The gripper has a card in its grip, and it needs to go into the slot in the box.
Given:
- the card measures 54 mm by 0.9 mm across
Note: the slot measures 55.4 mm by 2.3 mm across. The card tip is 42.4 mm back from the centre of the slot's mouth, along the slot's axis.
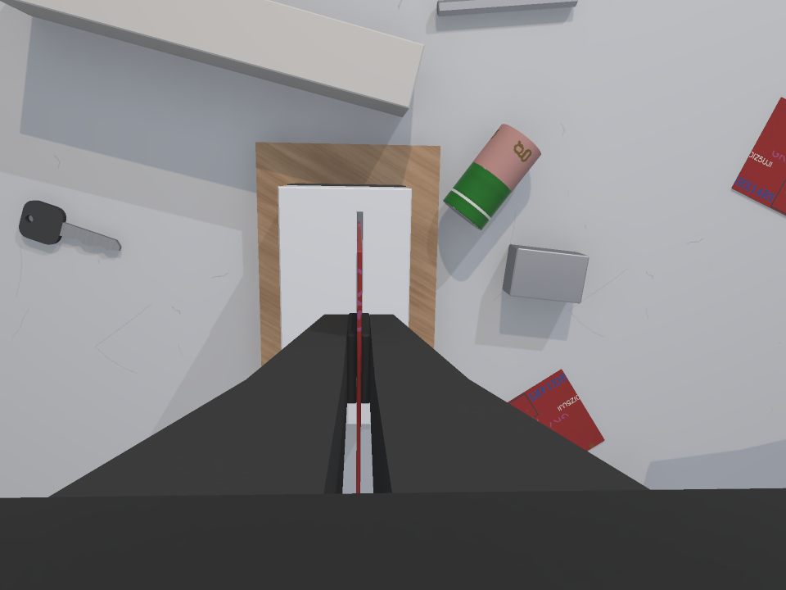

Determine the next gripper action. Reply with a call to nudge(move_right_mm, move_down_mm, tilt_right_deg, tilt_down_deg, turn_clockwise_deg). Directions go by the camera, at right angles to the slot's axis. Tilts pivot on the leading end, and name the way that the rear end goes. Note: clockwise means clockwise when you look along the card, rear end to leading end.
nudge(0.3, 0.2, 0, 0, 0)
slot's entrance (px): [359, 279]
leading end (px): [358, 299]
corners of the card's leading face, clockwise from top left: [357, 225], [360, 225], [359, 370], [356, 370]
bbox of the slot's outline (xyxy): [356, 212, 362, 343]
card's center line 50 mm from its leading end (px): [358, 337]
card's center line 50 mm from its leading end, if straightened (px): [358, 338]
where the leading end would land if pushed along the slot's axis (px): [358, 278]
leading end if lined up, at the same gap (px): [359, 300]
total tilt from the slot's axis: 0°
